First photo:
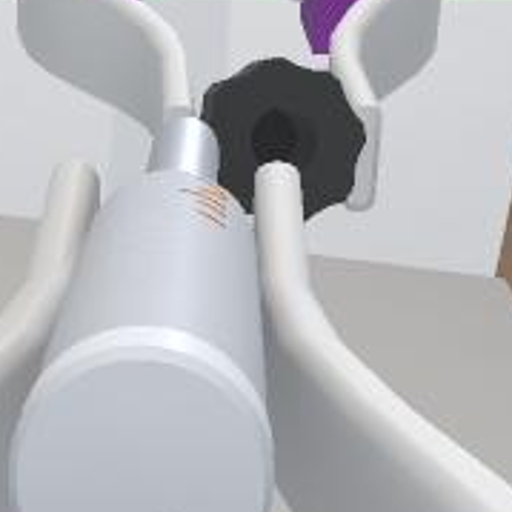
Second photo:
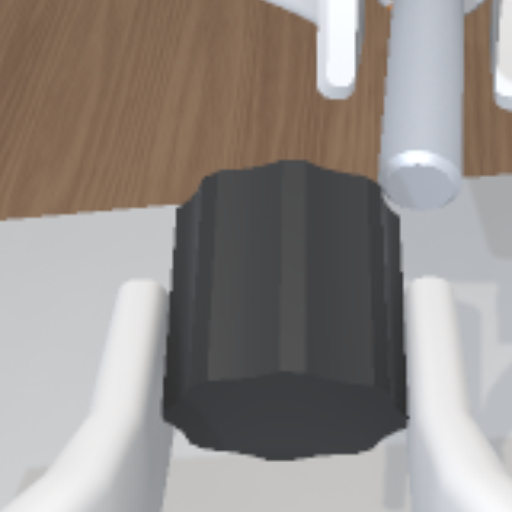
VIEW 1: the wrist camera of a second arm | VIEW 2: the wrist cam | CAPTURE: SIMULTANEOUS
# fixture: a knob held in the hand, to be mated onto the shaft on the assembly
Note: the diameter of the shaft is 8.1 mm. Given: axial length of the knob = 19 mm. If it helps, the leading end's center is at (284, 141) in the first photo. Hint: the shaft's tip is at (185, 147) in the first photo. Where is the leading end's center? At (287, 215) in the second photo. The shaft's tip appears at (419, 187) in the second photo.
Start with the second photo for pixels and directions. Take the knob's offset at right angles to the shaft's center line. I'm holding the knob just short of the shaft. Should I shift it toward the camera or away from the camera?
I should shift it toward the camera.

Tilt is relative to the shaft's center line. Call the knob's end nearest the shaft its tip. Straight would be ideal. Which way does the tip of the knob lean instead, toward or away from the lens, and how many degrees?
Toward the lens, 13°

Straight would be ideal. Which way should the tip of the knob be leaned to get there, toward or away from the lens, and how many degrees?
Away from the lens, 13°

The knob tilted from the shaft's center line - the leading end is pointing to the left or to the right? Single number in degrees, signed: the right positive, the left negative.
-7

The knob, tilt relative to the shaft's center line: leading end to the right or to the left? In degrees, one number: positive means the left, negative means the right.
7

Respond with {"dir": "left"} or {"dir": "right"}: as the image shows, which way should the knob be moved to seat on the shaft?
{"dir": "right"}

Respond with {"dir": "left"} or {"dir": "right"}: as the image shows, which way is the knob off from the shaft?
{"dir": "left"}
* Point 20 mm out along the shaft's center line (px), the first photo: (191, 106)
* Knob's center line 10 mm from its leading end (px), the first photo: (273, 138)
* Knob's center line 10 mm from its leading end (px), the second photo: (286, 316)
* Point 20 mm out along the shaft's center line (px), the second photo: (411, 366)
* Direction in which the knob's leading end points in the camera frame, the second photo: [0.01, -0.76, 0.64]
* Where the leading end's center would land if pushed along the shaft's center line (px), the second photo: (293, 180)
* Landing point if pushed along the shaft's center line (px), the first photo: (286, 151)
